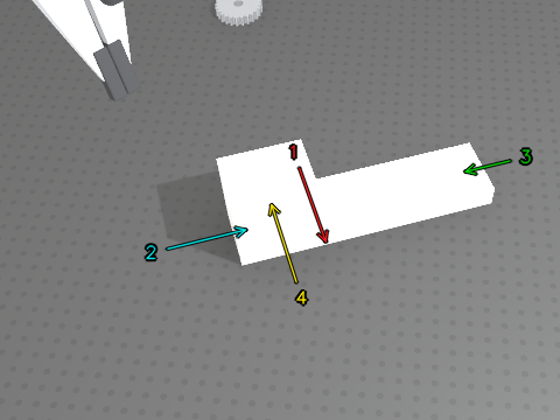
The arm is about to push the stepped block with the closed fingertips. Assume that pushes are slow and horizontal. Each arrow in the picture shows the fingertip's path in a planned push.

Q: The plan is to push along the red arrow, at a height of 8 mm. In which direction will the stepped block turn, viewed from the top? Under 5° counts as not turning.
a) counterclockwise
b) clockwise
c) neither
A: a
